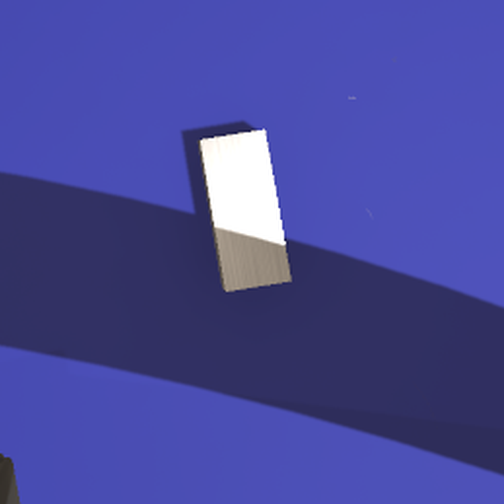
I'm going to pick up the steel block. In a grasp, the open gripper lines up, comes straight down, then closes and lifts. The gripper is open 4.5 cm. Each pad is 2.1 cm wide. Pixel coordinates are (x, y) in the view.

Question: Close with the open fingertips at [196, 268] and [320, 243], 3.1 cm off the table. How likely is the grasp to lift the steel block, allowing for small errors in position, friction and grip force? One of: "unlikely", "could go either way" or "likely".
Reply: unlikely
